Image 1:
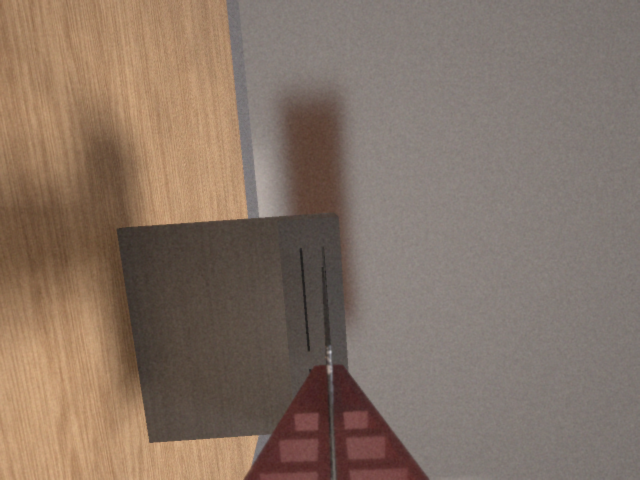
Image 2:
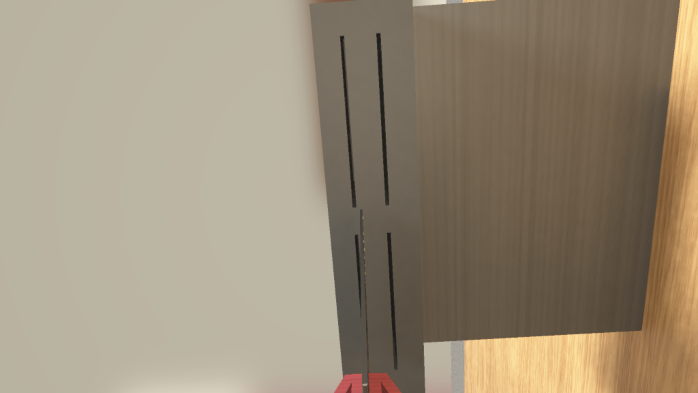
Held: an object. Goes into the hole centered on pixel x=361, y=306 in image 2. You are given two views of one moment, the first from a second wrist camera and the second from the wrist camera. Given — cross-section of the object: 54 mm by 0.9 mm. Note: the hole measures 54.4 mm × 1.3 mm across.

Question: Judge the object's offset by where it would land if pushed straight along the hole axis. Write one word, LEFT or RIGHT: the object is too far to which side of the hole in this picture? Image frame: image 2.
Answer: RIGHT
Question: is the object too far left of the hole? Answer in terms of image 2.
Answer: no
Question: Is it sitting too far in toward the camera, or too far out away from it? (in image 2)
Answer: Too far in toward the camera
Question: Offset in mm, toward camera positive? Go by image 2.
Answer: 9.7 mm
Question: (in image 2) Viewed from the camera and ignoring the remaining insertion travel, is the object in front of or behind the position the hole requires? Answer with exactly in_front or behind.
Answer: in_front
